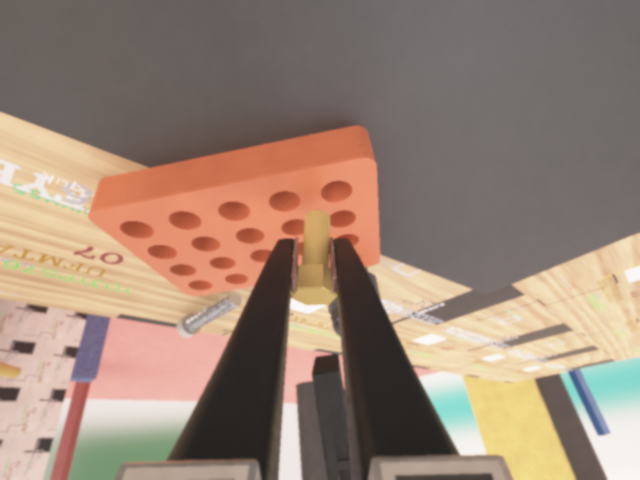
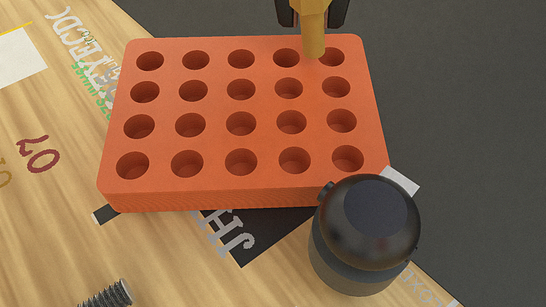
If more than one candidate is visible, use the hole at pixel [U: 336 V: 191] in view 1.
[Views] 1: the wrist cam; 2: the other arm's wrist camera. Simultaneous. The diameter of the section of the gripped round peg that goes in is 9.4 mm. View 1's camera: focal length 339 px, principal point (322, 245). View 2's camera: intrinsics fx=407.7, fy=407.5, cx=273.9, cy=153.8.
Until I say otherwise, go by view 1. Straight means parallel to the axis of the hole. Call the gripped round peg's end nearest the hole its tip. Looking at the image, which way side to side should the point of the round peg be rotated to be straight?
Left
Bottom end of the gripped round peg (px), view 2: (314, 53)
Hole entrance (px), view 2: (331, 56)
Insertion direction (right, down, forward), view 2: [-0.01, 0.54, 0.84]
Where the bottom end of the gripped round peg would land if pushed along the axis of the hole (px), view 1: (316, 202)
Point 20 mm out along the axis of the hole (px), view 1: (343, 235)
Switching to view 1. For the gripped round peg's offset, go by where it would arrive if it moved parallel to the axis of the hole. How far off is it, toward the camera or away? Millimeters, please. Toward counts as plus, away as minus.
-5 mm
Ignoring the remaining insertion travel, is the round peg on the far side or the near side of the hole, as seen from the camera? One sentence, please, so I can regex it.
It is on the far side.
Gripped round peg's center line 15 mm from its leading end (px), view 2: (312, 25)
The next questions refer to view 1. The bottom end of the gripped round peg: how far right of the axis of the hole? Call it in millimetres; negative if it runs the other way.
-8
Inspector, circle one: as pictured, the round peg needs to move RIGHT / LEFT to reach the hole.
Right
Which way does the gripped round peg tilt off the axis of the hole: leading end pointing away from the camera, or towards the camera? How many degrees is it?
1.0 degrees away
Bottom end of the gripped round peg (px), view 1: (317, 214)
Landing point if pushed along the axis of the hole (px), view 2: (312, 63)
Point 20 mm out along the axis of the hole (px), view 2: (337, 20)
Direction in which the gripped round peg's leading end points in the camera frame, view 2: [0.13, 0.55, 0.83]
